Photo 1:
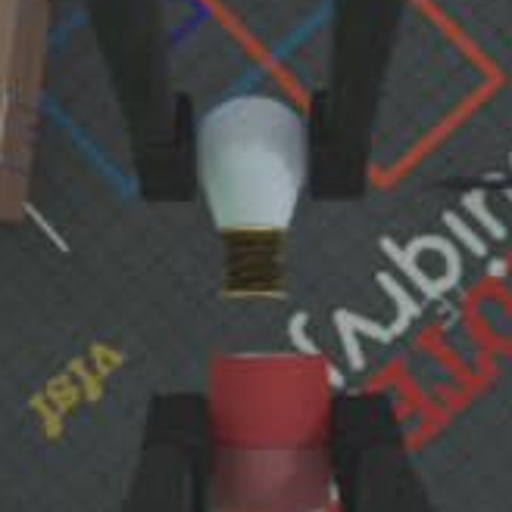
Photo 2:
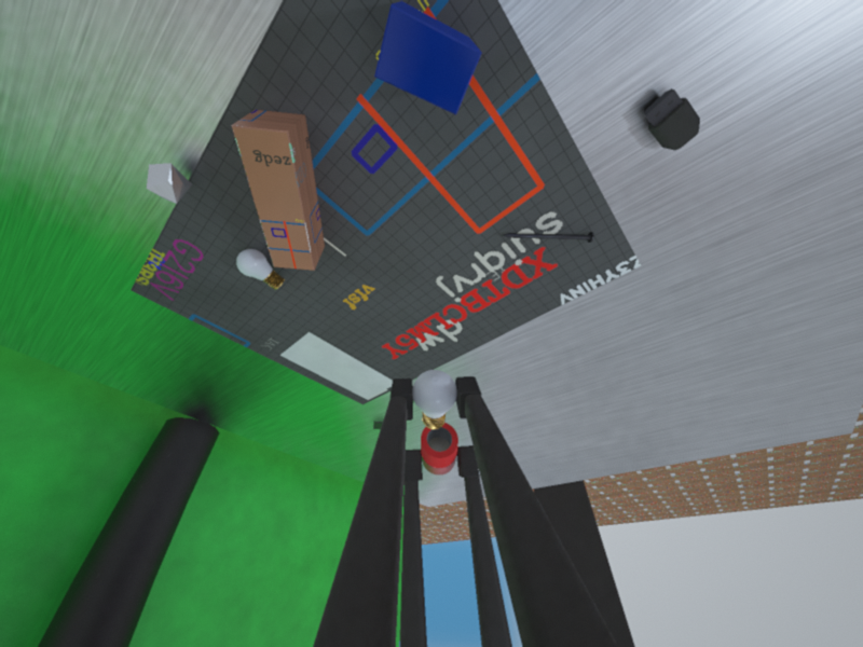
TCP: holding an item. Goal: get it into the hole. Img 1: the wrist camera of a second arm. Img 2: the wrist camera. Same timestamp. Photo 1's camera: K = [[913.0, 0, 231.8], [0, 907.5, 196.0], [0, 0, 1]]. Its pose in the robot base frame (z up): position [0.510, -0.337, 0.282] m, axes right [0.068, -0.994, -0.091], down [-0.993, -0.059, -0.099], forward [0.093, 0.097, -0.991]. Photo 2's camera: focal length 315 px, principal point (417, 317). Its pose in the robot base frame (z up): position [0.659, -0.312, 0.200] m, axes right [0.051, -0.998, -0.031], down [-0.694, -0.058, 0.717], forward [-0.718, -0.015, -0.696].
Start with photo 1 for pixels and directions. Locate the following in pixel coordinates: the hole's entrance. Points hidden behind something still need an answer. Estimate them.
(269, 354)
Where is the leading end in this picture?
(252, 297)
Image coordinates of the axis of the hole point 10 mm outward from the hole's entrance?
(268, 293)
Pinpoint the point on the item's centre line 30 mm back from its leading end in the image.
(252, 126)
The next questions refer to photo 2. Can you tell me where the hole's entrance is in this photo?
(439, 438)
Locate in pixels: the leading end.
(433, 418)
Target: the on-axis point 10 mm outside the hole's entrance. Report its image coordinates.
(440, 429)
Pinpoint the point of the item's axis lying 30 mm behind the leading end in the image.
(434, 386)
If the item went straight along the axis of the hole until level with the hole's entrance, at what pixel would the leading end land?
(433, 427)
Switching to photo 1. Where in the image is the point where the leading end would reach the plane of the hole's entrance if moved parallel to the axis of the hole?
(253, 353)
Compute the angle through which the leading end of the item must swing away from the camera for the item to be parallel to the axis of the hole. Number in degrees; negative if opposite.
0
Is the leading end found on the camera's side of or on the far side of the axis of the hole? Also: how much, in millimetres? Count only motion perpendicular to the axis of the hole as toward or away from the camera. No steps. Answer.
far side, 6 mm
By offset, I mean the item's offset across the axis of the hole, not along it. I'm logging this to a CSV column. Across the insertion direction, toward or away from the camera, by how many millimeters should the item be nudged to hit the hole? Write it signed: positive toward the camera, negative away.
6
